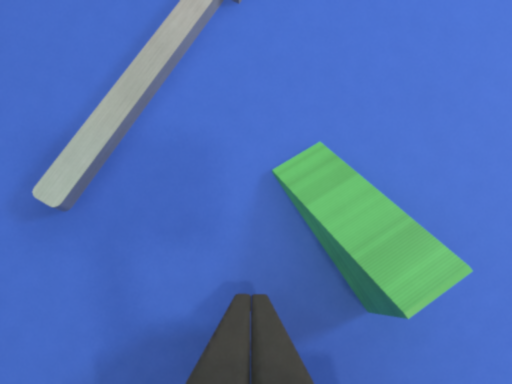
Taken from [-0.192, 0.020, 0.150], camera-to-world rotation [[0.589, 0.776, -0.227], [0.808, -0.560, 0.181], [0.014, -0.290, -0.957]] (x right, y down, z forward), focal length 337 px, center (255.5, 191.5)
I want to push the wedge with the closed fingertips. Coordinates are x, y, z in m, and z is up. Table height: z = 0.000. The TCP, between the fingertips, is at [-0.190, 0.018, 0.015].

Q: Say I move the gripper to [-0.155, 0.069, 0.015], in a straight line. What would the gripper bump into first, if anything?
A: The wedge

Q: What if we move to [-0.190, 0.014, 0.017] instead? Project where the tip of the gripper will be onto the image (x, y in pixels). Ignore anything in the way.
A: [243, 309]

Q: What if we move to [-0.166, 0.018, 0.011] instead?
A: [288, 356]
